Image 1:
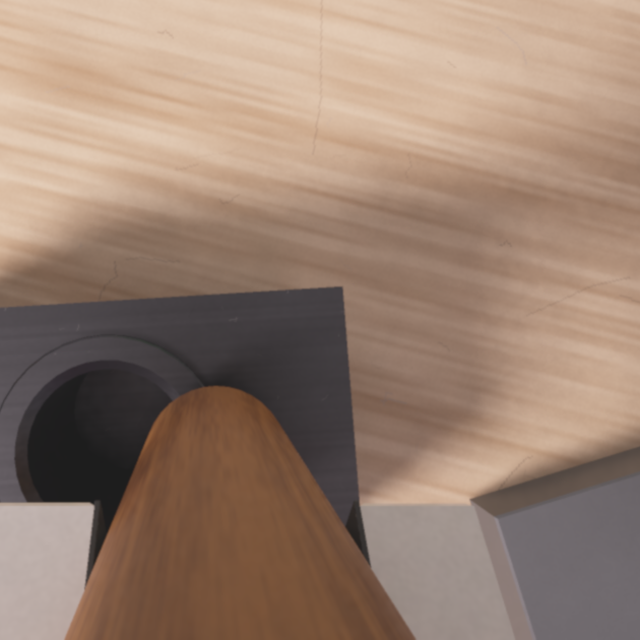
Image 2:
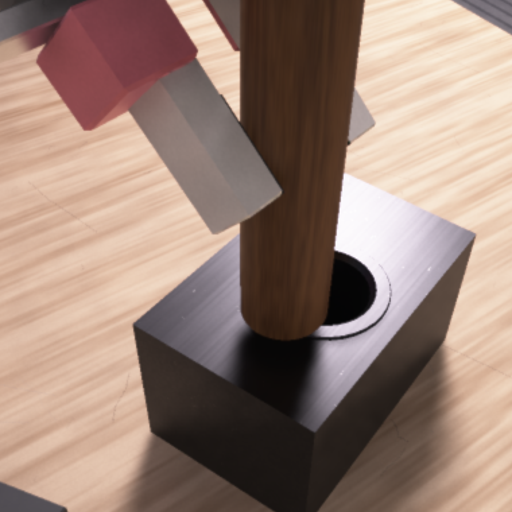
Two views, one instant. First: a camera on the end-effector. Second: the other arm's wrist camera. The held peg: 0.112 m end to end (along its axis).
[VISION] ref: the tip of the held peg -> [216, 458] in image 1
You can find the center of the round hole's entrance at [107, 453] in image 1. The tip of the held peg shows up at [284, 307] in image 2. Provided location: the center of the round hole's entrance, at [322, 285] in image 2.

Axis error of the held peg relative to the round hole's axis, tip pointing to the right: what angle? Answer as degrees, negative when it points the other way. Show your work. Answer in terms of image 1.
Tip at [216, 458]
50 mm back along its center line: [224, 557]
If it were straight, that would be at [229, 556]
The difference has a component of 4.6 px to the left
At about 8.72 px/mm, that's 4.6 / 8.72 = 0.5 mm
Its tail end leans asin(0.5 / 50) = 1° that way, so its tip points to the right
Answer: 1
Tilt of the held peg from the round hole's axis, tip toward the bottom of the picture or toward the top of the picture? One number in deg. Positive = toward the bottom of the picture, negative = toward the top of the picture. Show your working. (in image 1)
Tip at [216, 458]
50 mm back along its center line: [224, 557]
If it were straight, that would be at [229, 556]
The difference has a component of 0.5 px toward the bottom of the picture
At about 9.01 px/mm, that's 0.5 / 9.01 = 0.1 mm
Its tail end leans asin(0.1 / 50) = 0° that way
Answer: 0
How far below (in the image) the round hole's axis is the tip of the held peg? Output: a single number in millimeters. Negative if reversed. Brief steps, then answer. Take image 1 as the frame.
Tip at [216, 458], round hole at [107, 453]
Gap along the axis ≈ 6.7 mm
Pushed straight in, it lands at [215, 451]
Its miss has a component of 1.6 px toward the top of the picture
Scale that way ≈ 5.18 px/mm
Offset = 1.6 / 5.18 = 0.3 mm
Answer: -0.3
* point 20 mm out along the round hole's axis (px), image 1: [91, 478]
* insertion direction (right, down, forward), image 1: [-0.01, 0.08, 1.00]
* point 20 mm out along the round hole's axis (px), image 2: [327, 240]
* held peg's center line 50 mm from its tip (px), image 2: [291, 175]
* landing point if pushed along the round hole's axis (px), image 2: [283, 321]
